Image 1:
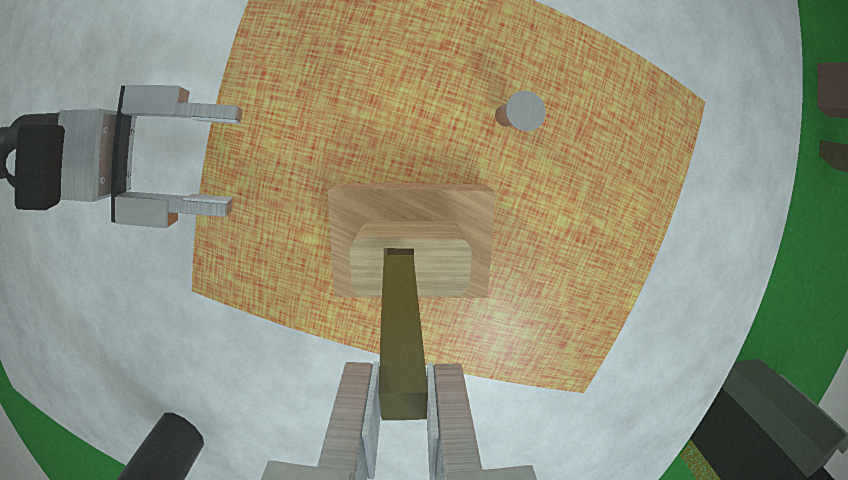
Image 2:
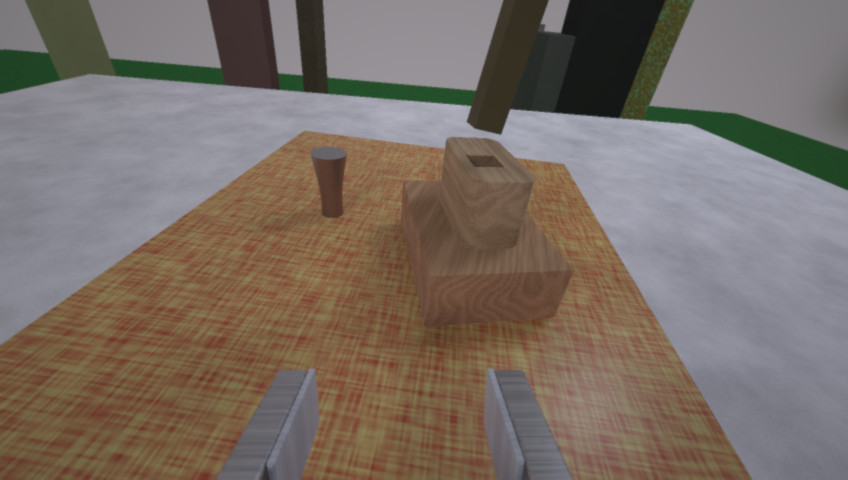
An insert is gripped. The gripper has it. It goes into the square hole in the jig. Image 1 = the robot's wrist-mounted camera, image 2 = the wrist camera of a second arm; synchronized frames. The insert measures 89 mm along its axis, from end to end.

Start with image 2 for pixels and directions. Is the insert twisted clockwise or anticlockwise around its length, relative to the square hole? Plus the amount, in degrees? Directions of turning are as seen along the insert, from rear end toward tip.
0°
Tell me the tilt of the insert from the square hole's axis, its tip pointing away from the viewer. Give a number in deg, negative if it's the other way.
-7
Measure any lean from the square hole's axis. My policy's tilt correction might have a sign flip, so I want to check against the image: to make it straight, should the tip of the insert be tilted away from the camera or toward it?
The tip should be tilted away from the camera.
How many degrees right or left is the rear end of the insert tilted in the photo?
8° right.
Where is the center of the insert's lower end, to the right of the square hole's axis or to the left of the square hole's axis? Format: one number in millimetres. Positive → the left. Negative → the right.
3.9
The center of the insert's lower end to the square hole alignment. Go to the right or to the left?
right
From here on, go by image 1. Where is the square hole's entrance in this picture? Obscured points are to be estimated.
(398, 262)
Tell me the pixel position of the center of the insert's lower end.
(398, 267)
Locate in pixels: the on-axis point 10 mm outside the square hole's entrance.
(397, 268)
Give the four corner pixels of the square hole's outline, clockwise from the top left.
(383, 248), (413, 248), (413, 276), (383, 276)
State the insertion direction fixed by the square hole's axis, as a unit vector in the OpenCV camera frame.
[-0.03, -0.28, 0.96]
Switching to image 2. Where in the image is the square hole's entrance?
(484, 161)
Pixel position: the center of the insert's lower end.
(483, 128)
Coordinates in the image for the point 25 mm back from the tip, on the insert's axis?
(499, 79)
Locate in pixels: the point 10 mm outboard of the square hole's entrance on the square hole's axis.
(487, 143)
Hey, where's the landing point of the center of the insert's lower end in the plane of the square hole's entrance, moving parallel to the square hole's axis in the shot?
(477, 160)
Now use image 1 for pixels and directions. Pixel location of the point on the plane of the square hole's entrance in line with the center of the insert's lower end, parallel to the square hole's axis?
(400, 256)
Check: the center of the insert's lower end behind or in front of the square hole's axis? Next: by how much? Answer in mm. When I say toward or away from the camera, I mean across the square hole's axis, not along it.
in front, 3.9 mm
